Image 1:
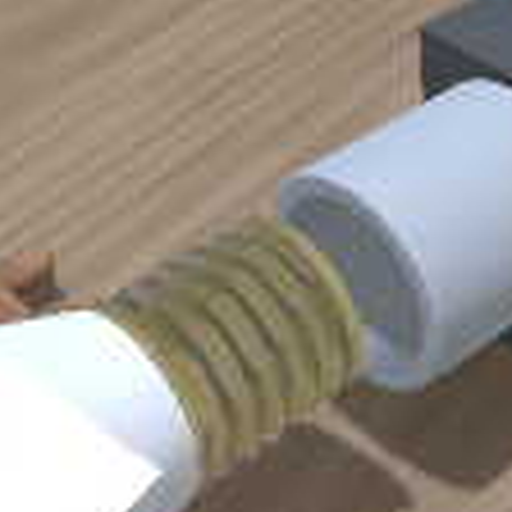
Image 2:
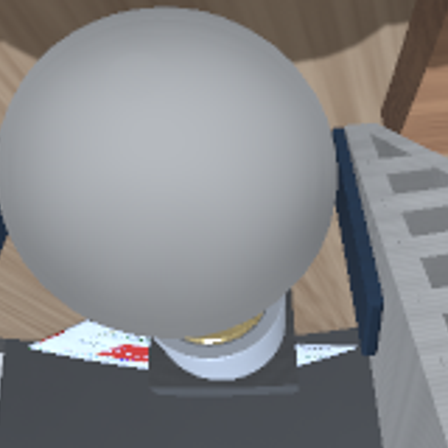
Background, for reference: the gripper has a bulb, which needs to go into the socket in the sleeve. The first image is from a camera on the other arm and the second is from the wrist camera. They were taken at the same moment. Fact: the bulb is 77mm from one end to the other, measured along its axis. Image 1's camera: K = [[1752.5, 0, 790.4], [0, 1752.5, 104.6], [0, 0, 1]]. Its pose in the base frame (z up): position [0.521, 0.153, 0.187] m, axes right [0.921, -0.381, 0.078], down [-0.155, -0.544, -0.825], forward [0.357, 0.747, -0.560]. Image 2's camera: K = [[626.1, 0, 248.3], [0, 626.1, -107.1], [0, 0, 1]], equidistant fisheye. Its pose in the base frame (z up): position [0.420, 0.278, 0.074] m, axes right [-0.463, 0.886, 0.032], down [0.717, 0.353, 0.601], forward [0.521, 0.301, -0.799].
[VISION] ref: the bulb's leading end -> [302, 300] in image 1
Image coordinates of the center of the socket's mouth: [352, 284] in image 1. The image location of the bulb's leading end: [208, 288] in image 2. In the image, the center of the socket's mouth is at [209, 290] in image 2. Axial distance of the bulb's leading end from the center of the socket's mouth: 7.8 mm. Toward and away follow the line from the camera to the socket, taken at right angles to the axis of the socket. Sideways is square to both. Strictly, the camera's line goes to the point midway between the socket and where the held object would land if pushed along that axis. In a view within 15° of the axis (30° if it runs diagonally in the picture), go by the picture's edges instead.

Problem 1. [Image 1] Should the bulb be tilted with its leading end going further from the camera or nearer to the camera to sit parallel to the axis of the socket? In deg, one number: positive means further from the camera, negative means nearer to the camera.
0.0
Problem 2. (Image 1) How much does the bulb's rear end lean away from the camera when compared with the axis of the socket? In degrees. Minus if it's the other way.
0.0
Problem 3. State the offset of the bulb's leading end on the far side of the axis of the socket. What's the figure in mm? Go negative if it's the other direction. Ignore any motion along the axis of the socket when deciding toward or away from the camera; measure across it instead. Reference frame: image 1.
-1
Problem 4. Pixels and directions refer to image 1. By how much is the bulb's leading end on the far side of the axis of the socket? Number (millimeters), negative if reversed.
-1
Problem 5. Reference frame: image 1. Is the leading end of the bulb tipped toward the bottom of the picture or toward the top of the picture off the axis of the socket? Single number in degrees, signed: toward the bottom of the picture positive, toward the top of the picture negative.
0.0
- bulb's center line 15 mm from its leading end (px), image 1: [206, 359]
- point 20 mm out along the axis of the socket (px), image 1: [229, 361]
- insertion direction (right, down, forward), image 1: [0.60, -0.41, 0.69]
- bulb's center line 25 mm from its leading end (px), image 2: [193, 248]
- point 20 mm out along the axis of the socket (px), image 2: [198, 261]
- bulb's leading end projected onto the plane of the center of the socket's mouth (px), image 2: [212, 298]
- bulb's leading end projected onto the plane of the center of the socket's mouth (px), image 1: [348, 271]
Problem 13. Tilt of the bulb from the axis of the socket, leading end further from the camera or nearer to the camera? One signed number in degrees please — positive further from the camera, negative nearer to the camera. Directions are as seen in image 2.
0.0
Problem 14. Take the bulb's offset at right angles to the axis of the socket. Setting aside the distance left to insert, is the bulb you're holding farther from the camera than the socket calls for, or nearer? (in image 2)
Nearer
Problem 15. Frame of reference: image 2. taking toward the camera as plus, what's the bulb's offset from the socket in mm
+2 mm
